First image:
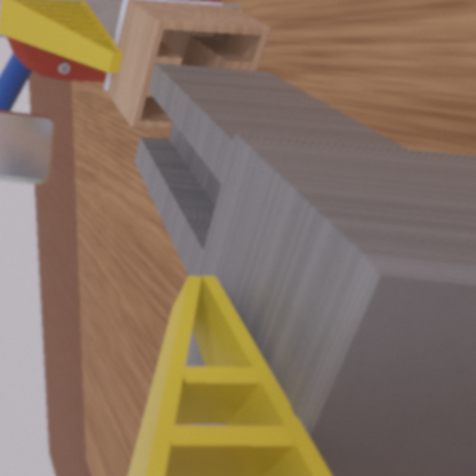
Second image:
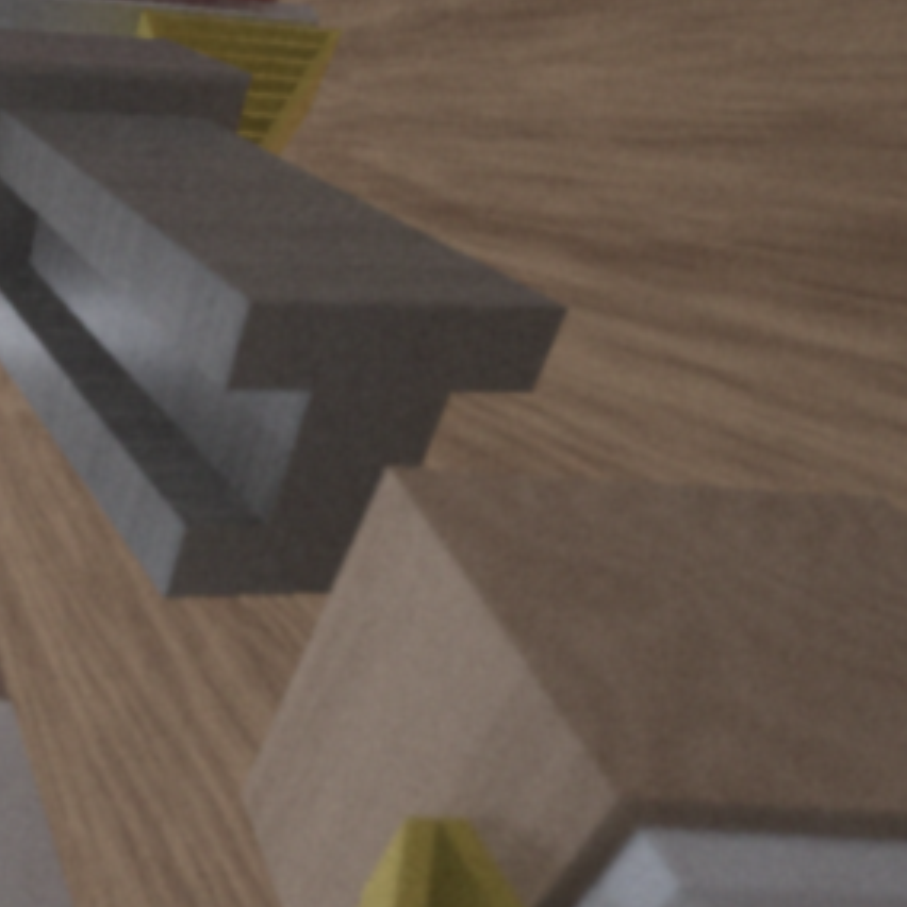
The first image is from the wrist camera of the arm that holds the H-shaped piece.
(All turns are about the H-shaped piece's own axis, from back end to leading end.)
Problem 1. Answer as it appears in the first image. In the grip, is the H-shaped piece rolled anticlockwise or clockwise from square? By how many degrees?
0°

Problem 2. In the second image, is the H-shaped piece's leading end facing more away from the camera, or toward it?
Toward
